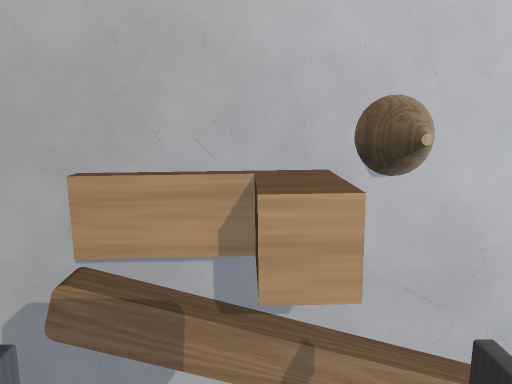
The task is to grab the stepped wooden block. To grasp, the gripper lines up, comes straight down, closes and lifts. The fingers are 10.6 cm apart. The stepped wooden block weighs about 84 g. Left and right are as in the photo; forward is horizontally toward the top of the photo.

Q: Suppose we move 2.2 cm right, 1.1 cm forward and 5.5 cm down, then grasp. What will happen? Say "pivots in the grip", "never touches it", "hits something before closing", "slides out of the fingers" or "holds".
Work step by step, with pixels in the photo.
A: Open fingertips: (161, 252) and (450, 251)
Their height above the table: 5.9 cm
Way in: clear.
The fingers overlap it by 0.7 cm from their tips.
Width at the pads: 3.6 cm
Once gripped, the pads press on it head-on.
Weight: about 84 g
Center of mass: (255, 222), 1.8 cm horizontally from the middle of where it's gripped
The pads can hold that.
Answer: holds

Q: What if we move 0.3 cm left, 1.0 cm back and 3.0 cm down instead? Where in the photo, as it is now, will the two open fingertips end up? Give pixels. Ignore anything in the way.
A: (66, 345) and (406, 342)

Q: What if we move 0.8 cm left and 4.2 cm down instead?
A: (64, 298) and (380, 296)

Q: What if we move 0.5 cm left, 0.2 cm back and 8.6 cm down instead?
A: (116, 259) and (354, 258)
